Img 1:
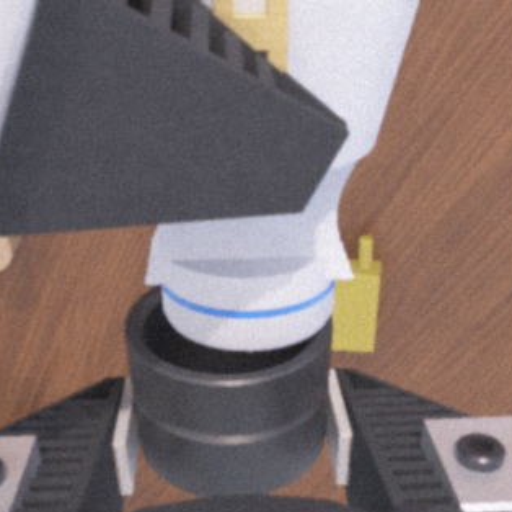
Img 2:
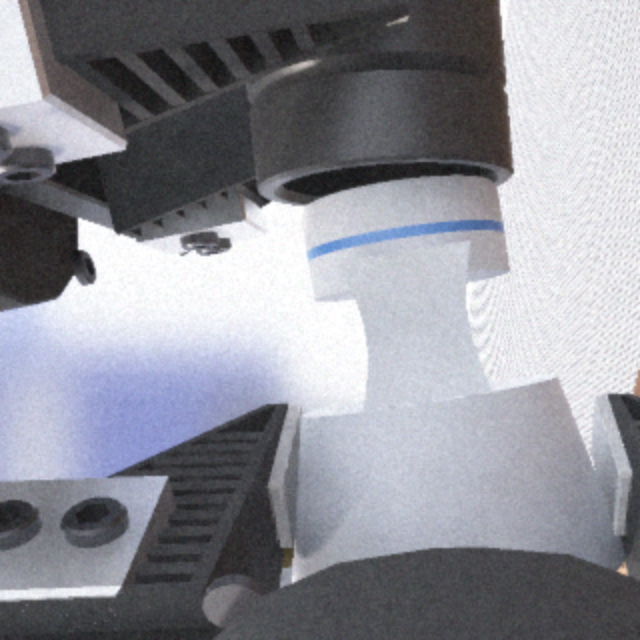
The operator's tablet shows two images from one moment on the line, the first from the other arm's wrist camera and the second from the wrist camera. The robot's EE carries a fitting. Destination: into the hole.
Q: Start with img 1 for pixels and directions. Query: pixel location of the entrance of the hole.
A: (228, 318)
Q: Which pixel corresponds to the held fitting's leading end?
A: (249, 308)
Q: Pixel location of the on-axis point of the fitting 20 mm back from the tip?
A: (246, 173)
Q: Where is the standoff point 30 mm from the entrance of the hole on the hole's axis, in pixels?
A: (221, 109)
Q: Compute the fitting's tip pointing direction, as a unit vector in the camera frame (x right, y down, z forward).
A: [0.00, 0.82, 0.58]
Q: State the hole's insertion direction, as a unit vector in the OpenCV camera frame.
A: [-0.01, 0.77, 0.63]
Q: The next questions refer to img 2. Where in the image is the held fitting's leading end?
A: (398, 198)
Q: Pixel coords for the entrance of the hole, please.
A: (387, 186)
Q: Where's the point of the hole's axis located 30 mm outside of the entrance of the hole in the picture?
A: (411, 431)
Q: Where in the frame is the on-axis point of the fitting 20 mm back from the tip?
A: (424, 356)
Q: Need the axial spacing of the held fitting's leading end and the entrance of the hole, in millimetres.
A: 1.0
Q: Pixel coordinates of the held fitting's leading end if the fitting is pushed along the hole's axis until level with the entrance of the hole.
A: (398, 190)
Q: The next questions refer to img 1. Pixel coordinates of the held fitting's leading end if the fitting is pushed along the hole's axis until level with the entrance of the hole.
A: (249, 313)
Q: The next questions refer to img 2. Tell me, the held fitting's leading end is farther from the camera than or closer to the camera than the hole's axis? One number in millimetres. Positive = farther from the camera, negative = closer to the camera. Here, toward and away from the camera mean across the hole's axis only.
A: 3.0
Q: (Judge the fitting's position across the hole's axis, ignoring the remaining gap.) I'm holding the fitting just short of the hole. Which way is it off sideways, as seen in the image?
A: Right.
